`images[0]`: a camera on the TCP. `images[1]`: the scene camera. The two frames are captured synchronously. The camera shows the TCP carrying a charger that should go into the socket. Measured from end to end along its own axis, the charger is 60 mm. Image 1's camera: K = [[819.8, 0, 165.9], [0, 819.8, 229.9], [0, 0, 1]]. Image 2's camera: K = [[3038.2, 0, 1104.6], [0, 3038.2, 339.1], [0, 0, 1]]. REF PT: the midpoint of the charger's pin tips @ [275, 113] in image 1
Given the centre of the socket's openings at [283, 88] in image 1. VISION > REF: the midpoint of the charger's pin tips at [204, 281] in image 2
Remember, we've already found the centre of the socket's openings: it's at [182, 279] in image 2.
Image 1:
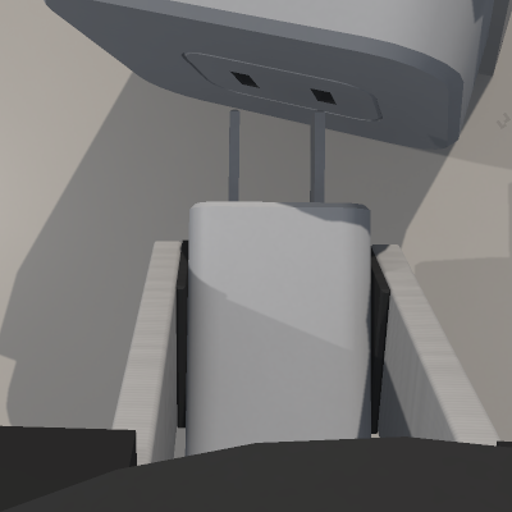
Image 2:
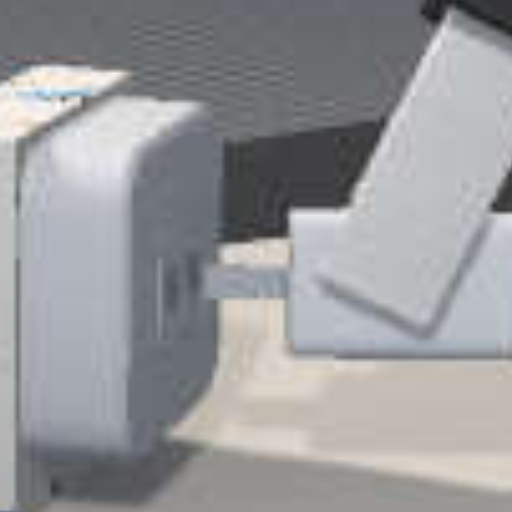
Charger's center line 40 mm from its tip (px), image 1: [273, 376]
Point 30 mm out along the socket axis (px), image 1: [230, 275]
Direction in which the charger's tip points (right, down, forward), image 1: [0.02, -1.00, 0.08]
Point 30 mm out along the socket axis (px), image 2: [342, 294]
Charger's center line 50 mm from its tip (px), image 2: [476, 286]
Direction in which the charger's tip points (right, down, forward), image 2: [-0.96, -0.02, -0.27]
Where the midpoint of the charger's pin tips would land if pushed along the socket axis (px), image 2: [182, 279]
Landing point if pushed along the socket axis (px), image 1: [283, 87]
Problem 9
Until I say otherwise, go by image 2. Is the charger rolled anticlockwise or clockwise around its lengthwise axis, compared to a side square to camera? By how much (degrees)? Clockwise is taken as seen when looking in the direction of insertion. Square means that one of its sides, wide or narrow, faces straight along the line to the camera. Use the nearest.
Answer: Hard to tell from this view: somewhere between 23° clockwise and 8° anticlockwise. A closer look or another angle would help.
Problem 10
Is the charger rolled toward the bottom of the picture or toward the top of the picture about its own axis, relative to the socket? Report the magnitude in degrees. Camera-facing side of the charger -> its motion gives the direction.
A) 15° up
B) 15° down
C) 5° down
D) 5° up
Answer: A
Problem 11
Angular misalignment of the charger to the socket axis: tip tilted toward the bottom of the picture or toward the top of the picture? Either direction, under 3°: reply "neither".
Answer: Down
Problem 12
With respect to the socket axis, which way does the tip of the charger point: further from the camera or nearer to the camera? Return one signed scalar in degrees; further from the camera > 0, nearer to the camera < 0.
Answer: -15
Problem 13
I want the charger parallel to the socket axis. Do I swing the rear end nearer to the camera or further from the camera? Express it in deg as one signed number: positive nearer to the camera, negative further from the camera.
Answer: 15
